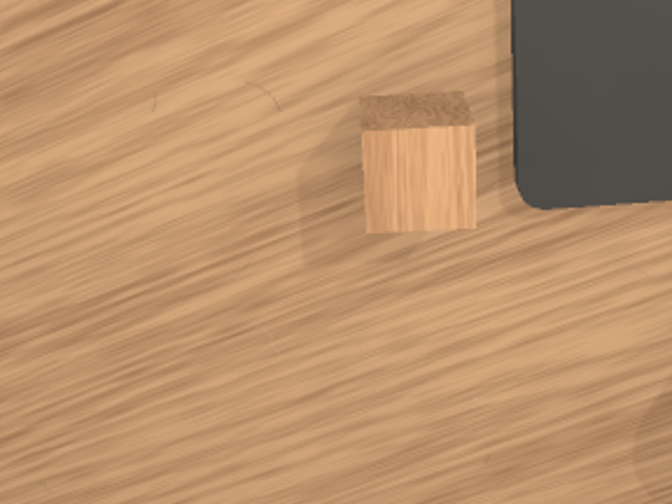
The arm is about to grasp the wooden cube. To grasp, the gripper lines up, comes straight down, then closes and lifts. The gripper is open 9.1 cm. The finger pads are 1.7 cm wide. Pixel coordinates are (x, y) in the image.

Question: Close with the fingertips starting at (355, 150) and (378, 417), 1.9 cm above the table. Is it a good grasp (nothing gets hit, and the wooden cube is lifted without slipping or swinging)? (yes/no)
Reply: no
